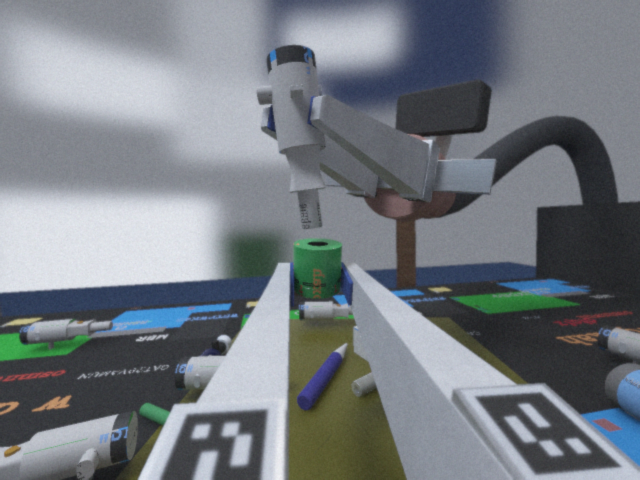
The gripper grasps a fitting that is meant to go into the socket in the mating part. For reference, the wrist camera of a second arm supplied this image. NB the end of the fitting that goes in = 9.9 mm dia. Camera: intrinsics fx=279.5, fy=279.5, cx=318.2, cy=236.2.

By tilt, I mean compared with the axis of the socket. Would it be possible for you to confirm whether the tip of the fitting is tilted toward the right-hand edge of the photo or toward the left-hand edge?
It is tilted toward the right-hand edge.
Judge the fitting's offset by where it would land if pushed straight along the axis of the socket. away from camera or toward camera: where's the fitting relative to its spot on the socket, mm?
toward camera, 3.4 mm
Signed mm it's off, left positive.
2.8 mm
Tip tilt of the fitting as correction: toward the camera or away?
As correction, the tip should be tilted 6° away from the camera.
